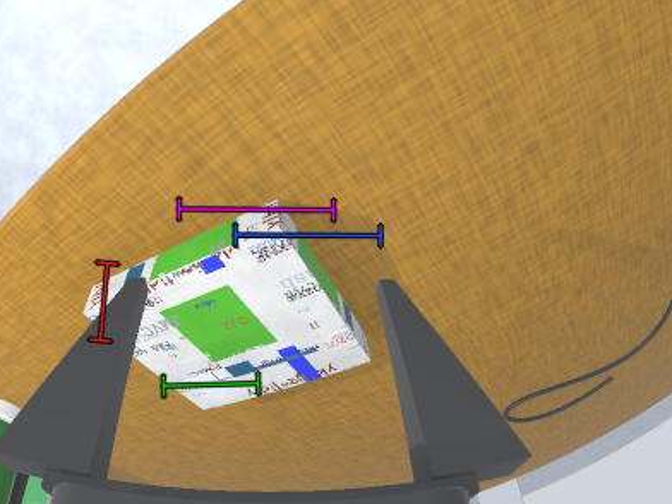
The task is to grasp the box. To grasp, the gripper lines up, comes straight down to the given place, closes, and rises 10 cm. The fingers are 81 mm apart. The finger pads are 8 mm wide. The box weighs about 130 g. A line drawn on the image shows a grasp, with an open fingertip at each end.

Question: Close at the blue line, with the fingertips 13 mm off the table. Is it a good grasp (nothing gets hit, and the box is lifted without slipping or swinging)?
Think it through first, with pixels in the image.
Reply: Open fingertips: (235, 235) and (380, 235)
Way in: a finger hits the box at (234, 253).
Answer: No
